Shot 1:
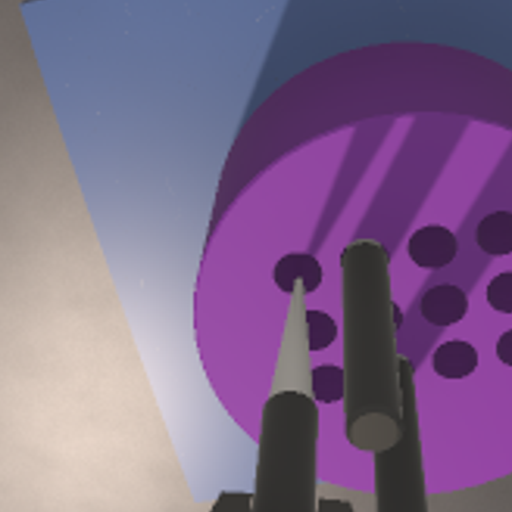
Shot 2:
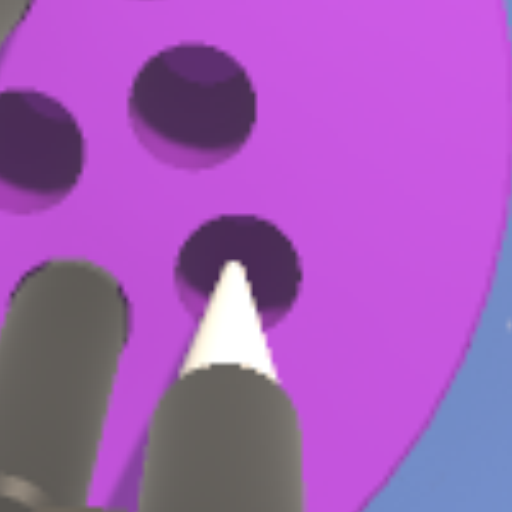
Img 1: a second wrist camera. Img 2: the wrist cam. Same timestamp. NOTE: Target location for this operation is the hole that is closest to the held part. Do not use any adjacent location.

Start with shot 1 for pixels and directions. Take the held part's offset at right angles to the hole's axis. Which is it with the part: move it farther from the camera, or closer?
Move it closer to the camera, 1 mm.
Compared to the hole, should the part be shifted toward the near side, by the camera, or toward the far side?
Toward the near side, 1 mm.
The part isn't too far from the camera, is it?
Yes, it is.
